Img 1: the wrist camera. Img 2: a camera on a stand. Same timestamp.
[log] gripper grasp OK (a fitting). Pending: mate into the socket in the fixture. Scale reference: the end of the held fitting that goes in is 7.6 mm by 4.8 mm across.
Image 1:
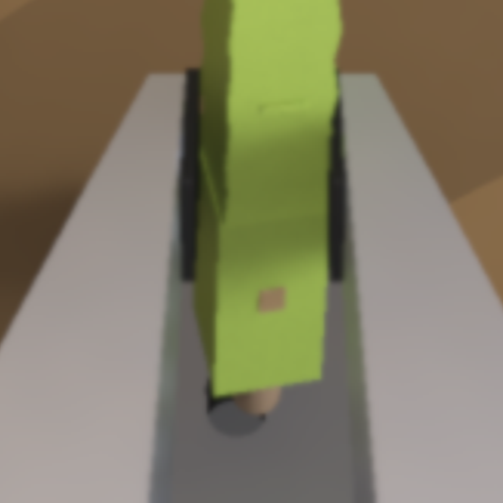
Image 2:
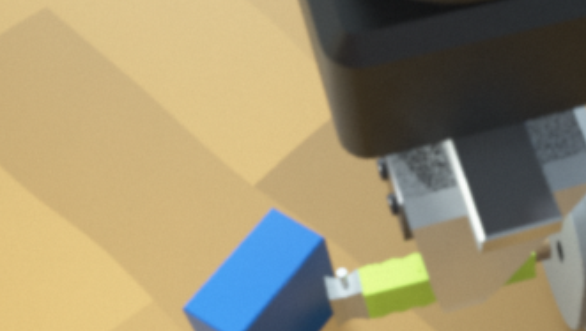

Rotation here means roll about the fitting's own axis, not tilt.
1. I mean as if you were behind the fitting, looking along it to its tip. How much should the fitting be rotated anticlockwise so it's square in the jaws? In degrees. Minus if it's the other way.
-12.9
